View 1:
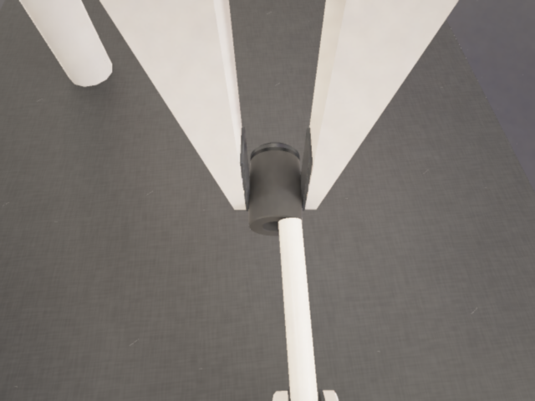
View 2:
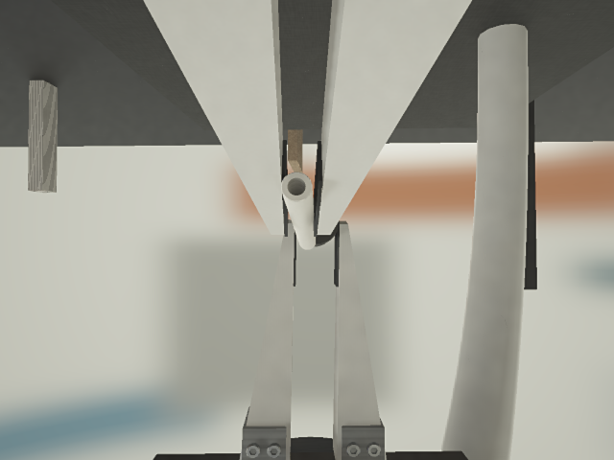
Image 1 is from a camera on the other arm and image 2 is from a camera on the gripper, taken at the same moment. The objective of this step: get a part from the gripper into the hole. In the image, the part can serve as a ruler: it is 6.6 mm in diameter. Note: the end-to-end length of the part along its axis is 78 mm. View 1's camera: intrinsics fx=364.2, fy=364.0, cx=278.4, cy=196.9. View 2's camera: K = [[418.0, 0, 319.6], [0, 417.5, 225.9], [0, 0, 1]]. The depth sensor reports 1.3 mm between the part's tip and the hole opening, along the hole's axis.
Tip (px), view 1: [289, 221]
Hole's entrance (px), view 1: [275, 226]
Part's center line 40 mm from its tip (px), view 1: [302, 375]
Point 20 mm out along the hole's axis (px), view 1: [276, 292]
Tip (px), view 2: [307, 241]
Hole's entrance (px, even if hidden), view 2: [317, 223]
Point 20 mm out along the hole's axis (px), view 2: [320, 218]
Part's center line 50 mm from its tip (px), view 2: [302, 214]
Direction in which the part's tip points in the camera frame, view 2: [0.00, 0.18, 0.98]
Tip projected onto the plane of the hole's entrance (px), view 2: [307, 241]
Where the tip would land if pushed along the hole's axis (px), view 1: [289, 217]
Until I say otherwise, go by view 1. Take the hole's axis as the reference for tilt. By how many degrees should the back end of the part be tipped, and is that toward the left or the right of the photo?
3.0°, toward the left.
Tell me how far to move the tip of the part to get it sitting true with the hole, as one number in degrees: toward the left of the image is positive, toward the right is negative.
-3.0°
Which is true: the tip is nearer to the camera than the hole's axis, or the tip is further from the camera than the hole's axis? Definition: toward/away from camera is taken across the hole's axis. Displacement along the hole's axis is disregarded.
Nearer
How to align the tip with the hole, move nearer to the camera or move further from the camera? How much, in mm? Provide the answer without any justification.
Further, 7.2 mm
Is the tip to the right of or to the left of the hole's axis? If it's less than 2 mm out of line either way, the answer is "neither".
Right
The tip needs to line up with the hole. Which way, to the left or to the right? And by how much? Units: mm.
Left, 4.3 mm
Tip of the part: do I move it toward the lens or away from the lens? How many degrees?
Away from the lens, 5.8°
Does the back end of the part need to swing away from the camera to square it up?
No
